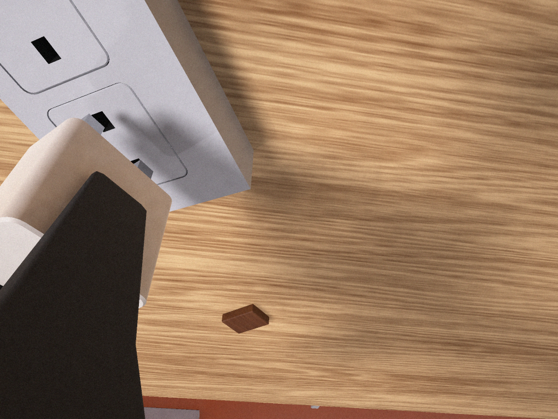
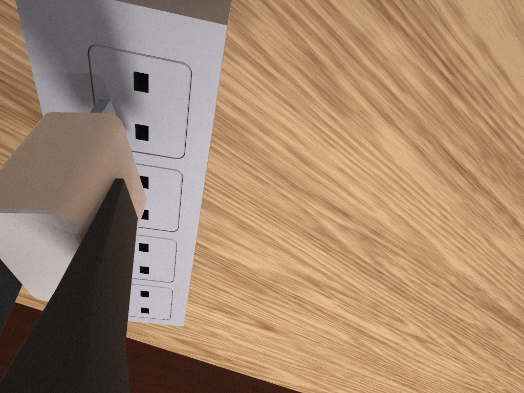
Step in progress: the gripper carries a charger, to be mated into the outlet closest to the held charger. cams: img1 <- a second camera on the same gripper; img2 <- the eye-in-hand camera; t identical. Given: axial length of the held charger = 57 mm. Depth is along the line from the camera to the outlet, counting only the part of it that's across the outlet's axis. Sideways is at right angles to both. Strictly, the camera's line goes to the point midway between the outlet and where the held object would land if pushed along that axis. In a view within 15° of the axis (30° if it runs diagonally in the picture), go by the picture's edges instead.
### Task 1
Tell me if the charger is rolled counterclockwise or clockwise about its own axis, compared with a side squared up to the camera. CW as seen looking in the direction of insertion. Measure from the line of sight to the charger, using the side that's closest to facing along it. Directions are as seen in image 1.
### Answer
clockwise
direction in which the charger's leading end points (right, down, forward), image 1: [-0.03, -0.69, 0.72]
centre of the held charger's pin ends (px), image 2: [117, 133]
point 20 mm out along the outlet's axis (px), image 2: [127, 140]
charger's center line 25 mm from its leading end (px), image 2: [92, 179]

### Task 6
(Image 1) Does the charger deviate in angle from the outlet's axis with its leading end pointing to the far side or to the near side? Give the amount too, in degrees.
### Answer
1.7° to the far side
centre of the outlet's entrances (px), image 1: [121, 145]
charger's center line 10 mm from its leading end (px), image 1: [111, 163]

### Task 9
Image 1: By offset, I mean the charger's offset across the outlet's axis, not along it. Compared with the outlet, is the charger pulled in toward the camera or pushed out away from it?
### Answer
Pulled in

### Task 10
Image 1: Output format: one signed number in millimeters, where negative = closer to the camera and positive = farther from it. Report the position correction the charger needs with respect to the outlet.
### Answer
8.3
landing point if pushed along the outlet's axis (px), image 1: [127, 129]

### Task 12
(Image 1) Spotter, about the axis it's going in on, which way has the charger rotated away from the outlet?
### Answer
Counterclockwise
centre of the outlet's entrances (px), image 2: [141, 108]
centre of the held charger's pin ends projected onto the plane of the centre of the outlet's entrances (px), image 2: [124, 117]
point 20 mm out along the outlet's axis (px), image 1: [104, 180]
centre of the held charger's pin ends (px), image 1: [119, 146]
